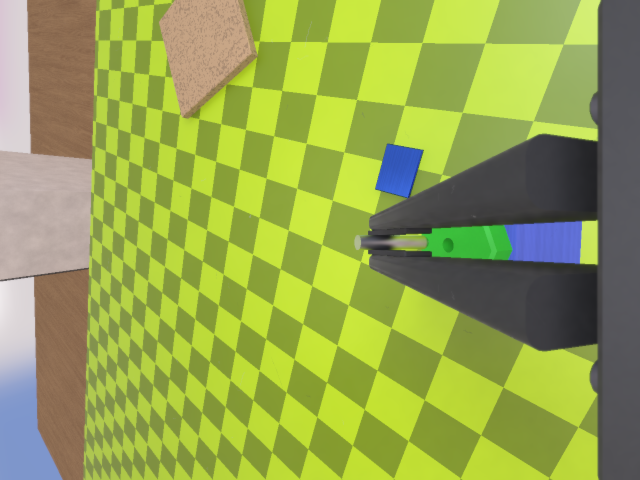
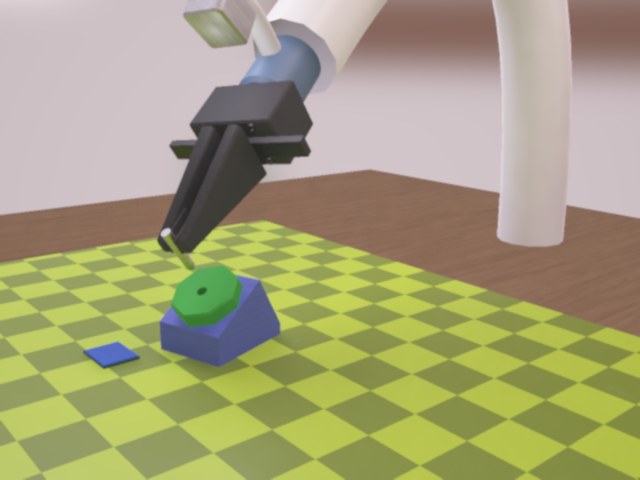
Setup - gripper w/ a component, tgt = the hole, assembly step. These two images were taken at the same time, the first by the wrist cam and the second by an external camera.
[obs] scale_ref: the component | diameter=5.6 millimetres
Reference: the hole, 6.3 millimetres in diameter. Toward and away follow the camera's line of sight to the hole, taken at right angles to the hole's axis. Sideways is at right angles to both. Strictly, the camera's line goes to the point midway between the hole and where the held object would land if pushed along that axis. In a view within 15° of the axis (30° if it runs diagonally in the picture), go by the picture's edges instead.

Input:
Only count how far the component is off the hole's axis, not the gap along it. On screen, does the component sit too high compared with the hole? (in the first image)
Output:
Yes

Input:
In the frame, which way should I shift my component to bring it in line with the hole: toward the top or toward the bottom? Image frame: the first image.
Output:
bottom

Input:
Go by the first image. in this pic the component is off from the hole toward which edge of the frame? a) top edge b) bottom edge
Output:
a

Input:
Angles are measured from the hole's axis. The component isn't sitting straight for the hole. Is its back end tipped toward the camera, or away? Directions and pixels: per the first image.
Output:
Away

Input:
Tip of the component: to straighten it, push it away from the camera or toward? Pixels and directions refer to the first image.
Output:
Away

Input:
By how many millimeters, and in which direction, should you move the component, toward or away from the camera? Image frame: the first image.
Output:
4 mm away from the camera

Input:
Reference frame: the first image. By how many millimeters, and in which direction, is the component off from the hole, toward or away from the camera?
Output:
4 mm toward the camera

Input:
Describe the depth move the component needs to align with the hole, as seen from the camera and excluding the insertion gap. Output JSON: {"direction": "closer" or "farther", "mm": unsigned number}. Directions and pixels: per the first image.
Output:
{"direction": "farther", "mm": 4}

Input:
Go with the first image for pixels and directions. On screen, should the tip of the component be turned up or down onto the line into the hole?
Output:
up

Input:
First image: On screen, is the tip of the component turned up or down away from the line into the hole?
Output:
down

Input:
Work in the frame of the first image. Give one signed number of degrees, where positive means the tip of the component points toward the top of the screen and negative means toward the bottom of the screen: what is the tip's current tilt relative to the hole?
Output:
-4
